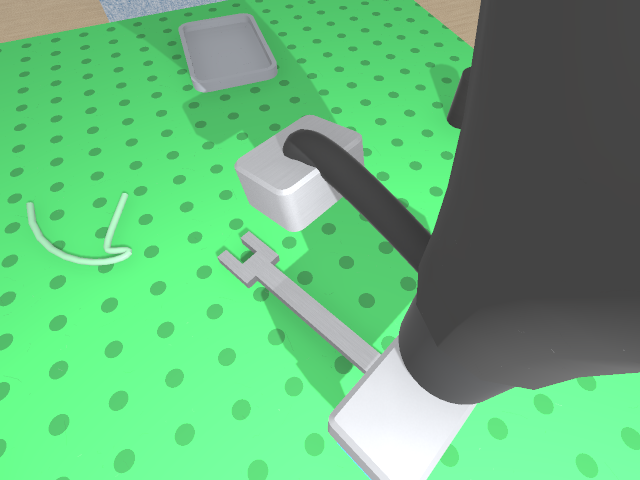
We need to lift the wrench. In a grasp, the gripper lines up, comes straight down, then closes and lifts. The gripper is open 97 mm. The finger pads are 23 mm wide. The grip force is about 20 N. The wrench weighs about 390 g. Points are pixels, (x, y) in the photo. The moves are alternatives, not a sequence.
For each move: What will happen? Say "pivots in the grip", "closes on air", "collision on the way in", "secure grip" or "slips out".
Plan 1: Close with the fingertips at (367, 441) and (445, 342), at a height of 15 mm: closes on air
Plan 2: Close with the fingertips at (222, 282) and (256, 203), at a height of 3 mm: pivots in the grip
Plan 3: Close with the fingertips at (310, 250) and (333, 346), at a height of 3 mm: collision on the way in
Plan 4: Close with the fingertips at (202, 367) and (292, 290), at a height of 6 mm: collision on the way in
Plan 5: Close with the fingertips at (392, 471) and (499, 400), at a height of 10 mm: closes on air
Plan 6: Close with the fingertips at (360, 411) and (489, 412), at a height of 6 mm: slips out
